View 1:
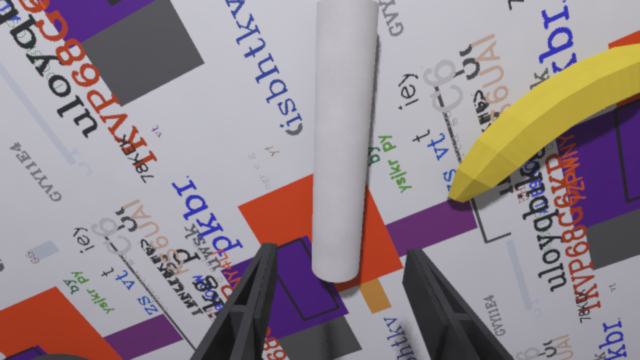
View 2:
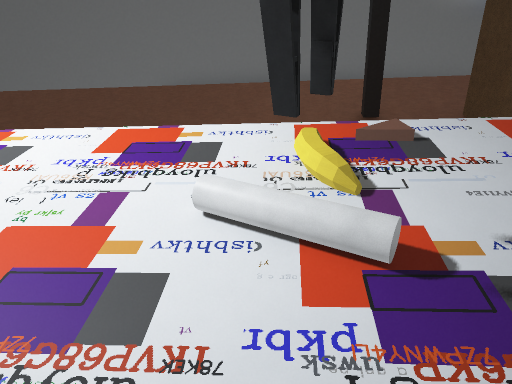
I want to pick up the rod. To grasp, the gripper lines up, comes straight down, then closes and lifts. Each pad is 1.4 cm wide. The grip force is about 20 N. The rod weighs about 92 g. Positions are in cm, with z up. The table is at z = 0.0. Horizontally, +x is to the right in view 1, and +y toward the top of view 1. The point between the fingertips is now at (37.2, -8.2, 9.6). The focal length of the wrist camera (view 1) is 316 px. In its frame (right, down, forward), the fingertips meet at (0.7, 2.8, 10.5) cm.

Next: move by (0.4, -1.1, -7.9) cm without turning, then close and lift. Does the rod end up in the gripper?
Yes

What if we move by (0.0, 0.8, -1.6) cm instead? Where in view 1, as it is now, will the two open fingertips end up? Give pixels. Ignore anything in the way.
(282, 217) and (395, 221)

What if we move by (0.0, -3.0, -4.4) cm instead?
(291, 260) and (376, 264)

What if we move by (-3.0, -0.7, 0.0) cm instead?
(190, 278) and (314, 283)

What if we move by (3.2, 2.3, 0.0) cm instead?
(379, 196) and (515, 202)

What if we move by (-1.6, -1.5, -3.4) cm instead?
(252, 244) and (346, 247)

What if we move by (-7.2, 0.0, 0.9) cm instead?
(37, 277) and (177, 283)

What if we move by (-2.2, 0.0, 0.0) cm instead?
(211, 260) and (338, 265)
